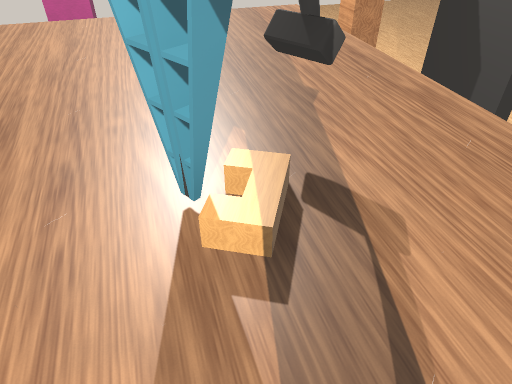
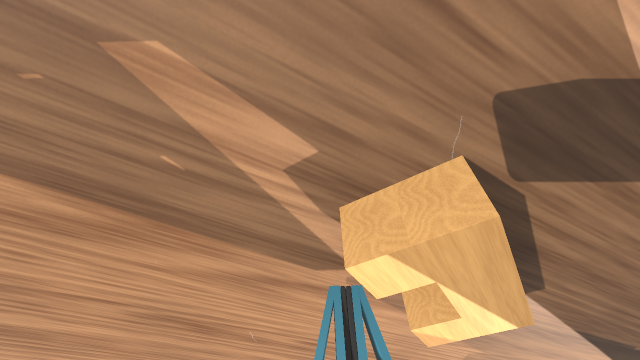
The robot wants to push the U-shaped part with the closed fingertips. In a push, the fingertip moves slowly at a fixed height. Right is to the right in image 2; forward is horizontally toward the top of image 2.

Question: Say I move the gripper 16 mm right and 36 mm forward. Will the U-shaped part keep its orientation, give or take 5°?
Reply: No.
